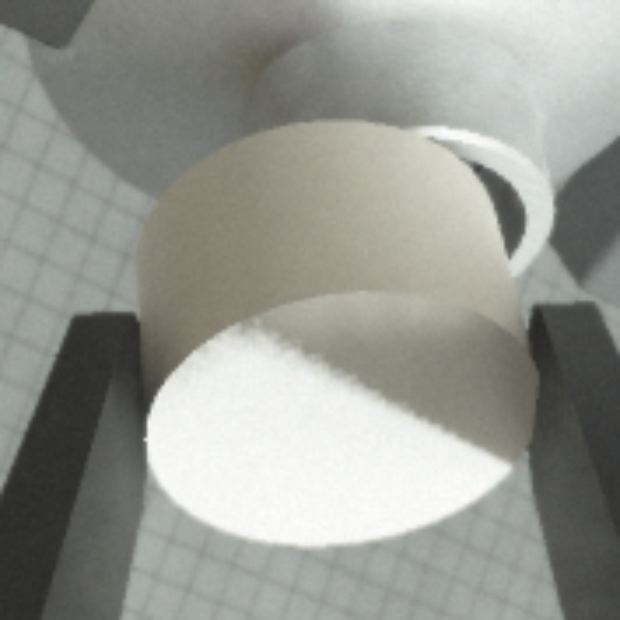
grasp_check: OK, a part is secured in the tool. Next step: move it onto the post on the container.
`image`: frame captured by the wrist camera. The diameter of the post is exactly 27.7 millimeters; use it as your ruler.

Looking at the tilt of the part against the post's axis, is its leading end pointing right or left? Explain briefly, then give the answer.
Leading end at [317, 256]
10 mm back along its center line: [331, 342]
If it were straight, that would be at [326, 352]
The difference has a component of 6.7 px right
At about 11.96 px/mm, that's 6.7 / 11.96 = 0.6 mm
Its back end leans asin(0.6 / 10) = 3° that way, so its leading end points left
=> Left

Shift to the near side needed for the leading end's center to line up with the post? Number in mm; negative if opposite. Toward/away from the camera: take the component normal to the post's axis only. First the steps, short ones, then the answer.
Leading end at [317, 256], post at [399, 235]
Gap along the axis ≈ 2.3 mm
Pushed straight on, it lands at [315, 235]
Its miss has a component of 9.1 px to the near side
Scale that way ≈ 6.81 px/mm
Offset = 9.1 / 6.81 = 1.3 mm
=> -1.3

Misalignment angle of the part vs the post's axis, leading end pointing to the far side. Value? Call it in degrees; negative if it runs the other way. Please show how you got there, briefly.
If it were straight, the part would be seen about 54° from end-on
It's seen about 46° from end-on
Its back end leans 54 - 46 = 8° to the near side, so its leading end points to the far side
=> 8

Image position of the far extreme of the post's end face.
[405, 318]

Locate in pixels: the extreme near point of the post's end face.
[391, 138]

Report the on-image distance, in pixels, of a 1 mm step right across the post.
11.3

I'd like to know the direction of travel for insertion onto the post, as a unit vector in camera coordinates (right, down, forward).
[-0.07, -0.83, 0.55]

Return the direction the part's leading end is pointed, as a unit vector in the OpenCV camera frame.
[-0.12, -0.74, 0.66]
